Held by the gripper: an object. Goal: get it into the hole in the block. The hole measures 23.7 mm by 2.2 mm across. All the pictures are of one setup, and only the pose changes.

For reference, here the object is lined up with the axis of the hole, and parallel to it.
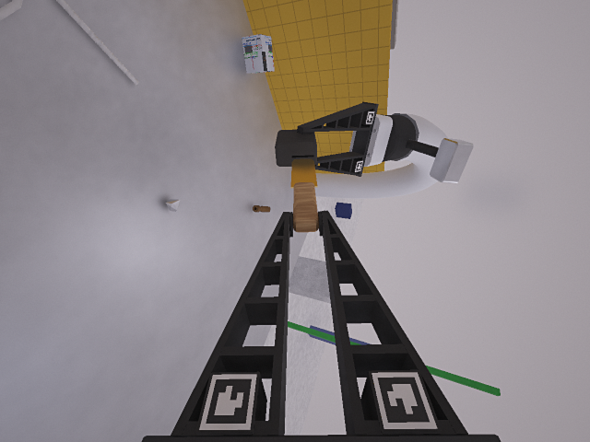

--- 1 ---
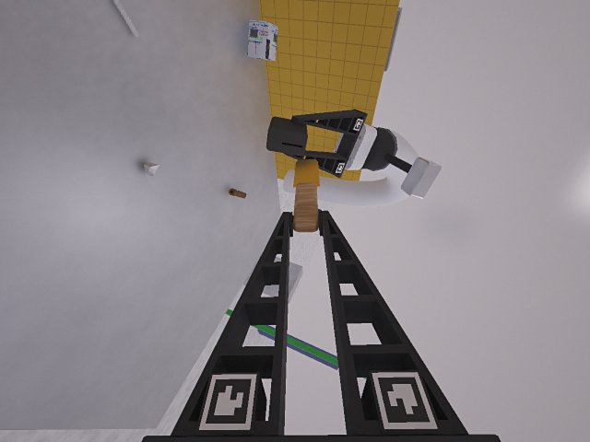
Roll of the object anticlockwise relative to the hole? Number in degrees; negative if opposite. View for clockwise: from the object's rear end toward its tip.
12
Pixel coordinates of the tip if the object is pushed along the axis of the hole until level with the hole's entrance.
(306, 150)

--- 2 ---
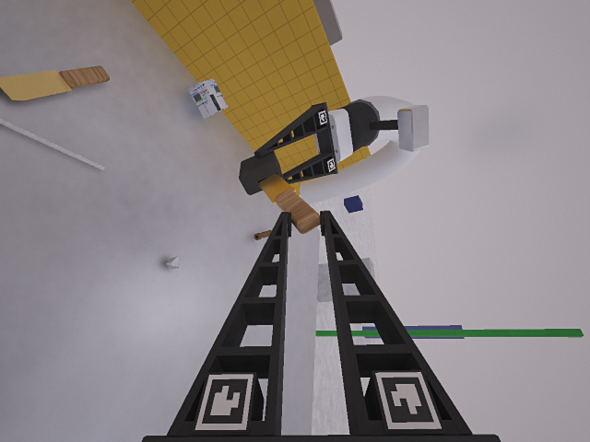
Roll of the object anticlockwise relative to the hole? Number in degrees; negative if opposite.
2
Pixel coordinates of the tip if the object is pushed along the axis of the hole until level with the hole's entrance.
(266, 175)

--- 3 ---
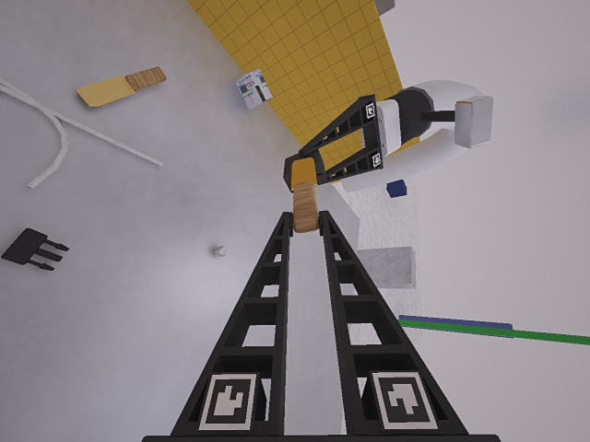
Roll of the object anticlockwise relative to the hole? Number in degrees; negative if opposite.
-11
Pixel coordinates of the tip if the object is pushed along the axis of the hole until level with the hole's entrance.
(302, 158)
